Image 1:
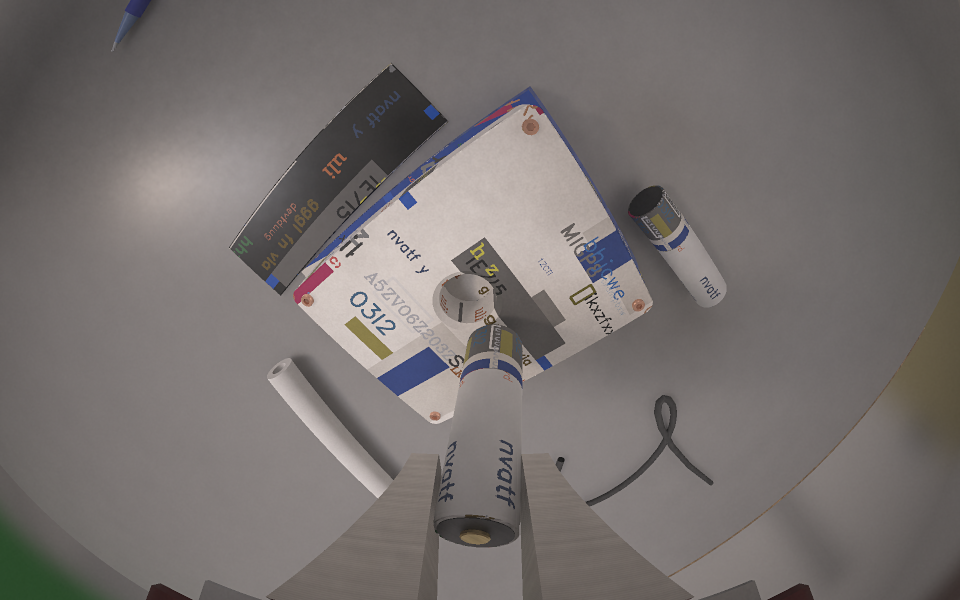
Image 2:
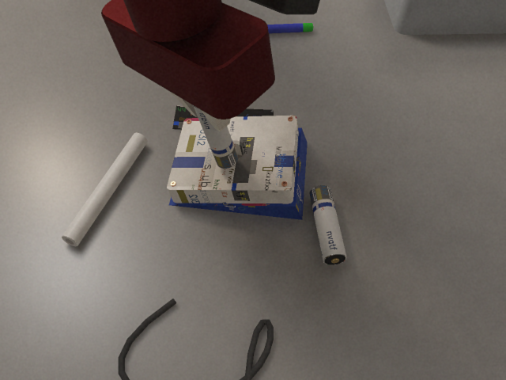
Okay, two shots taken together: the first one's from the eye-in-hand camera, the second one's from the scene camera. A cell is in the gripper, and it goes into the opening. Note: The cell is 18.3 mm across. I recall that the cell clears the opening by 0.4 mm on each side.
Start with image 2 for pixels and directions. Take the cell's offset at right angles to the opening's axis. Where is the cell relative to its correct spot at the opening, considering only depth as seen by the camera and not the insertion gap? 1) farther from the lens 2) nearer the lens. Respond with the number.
2
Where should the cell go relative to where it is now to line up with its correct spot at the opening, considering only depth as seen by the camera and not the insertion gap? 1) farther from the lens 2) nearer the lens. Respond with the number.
1
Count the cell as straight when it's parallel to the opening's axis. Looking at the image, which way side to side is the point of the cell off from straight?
Right
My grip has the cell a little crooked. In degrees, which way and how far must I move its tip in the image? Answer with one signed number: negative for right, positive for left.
3°
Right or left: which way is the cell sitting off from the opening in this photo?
left
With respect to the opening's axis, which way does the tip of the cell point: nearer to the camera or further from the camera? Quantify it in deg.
Nearer, 4°
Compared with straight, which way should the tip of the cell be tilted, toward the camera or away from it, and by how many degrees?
Away from the camera, 4°
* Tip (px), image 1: (494, 346)
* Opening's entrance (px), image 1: (467, 302)
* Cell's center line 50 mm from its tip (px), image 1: (481, 476)
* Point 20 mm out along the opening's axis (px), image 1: (465, 339)
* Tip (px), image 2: (227, 160)
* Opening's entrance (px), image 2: (232, 150)
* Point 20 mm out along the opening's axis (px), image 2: (227, 134)
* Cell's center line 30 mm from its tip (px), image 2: (217, 134)
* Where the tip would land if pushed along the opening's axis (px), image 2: (228, 165)
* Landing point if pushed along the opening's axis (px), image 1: (494, 335)
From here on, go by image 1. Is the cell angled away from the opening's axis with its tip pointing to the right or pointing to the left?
Right
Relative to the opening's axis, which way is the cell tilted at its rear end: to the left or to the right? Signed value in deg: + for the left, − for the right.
5
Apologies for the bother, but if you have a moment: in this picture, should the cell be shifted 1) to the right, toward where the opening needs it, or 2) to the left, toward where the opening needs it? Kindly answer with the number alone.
2
